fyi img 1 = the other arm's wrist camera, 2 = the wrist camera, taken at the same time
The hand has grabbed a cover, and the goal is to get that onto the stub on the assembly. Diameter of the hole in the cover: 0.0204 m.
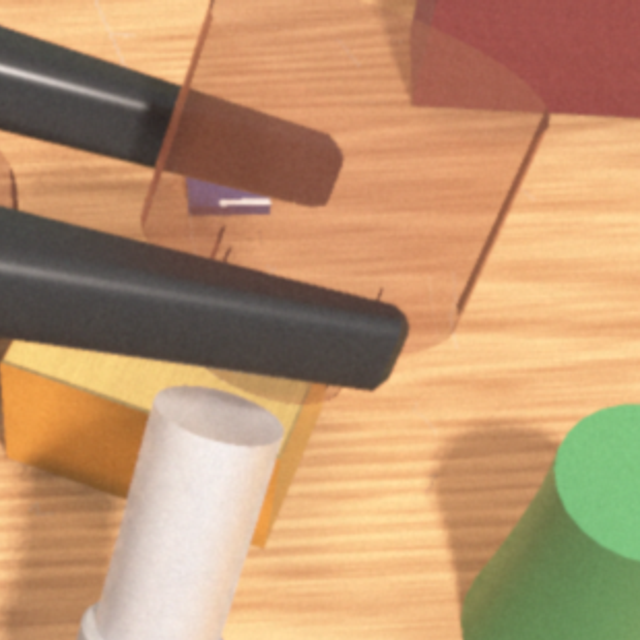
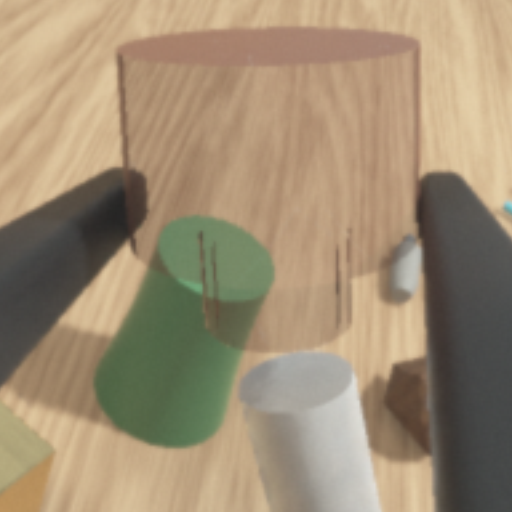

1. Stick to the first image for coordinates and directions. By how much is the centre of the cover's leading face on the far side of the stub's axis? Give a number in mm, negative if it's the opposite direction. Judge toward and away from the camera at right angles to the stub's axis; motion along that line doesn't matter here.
2.7
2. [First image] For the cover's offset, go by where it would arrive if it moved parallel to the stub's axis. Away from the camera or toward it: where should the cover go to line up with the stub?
Toward it
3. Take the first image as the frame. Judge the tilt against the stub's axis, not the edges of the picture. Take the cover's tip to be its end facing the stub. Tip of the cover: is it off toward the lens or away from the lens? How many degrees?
Away from the lens, 6.5°
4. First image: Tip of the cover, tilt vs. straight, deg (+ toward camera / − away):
-6.5°
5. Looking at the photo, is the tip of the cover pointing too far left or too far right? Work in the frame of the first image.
It's pointing too far left.
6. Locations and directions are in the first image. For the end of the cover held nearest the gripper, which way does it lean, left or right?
right
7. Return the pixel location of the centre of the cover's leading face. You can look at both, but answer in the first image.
(263,357)
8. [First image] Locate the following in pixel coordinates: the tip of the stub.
(219,415)
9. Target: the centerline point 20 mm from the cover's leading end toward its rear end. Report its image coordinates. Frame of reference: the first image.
(310,235)
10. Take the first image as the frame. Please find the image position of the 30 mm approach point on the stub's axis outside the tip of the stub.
(275,219)
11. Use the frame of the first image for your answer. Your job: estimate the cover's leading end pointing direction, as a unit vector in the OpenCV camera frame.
[-0.28, 0.80, 0.54]
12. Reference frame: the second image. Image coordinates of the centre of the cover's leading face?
(278,320)
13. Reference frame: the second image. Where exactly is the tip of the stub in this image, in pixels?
(295,380)
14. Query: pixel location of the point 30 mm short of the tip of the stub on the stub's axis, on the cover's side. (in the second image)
(261,214)
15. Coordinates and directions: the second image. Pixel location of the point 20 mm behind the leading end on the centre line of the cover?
(273,206)
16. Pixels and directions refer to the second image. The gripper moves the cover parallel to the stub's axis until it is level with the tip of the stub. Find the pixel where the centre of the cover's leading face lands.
(288,367)
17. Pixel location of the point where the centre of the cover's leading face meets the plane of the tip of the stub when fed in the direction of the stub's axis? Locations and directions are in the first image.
(246,415)
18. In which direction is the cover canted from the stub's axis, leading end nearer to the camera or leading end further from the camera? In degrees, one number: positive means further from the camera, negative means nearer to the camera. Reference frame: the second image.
-0.9
